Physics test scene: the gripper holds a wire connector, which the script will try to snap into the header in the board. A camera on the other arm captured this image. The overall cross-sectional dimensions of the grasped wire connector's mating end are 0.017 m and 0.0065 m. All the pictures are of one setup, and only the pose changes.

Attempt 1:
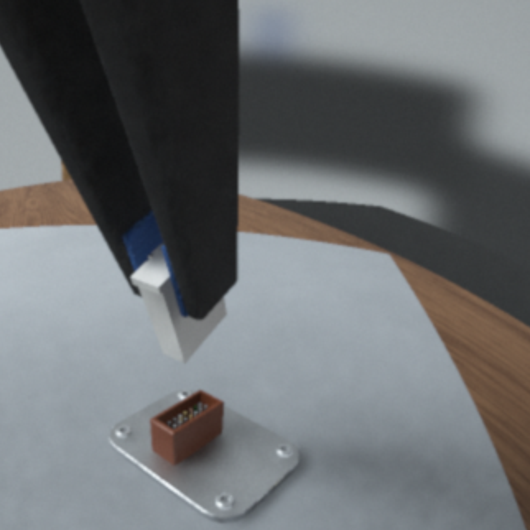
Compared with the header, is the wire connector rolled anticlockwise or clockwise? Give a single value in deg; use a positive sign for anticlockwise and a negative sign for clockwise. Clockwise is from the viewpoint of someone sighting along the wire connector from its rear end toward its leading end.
6
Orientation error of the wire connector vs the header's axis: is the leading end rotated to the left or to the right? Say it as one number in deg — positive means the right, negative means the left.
11
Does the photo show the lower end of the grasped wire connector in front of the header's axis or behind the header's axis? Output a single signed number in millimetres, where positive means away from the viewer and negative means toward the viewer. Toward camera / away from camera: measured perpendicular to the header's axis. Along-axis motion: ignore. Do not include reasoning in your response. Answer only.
-1.6

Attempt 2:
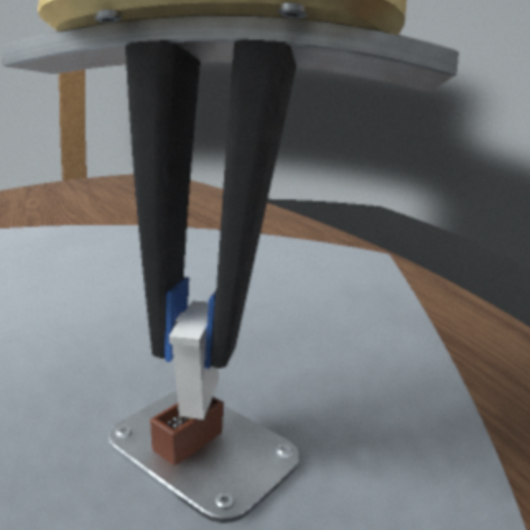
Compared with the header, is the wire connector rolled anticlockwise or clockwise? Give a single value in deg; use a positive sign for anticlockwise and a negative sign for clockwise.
28
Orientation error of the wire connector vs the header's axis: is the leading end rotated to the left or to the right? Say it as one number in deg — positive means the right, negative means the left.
4
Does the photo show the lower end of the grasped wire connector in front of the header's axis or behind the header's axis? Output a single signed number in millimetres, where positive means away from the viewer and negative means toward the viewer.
4.0

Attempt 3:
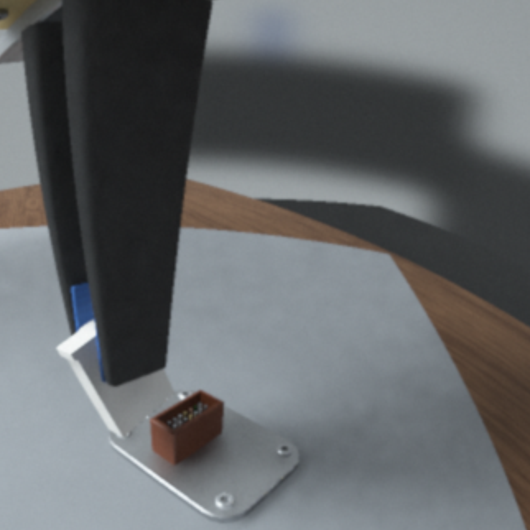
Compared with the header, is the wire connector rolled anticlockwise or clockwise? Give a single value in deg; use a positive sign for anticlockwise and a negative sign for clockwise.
-3
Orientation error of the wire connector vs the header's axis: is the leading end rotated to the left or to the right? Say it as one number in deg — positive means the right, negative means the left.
20
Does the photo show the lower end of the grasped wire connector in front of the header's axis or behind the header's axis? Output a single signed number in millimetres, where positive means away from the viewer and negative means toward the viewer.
-9.4
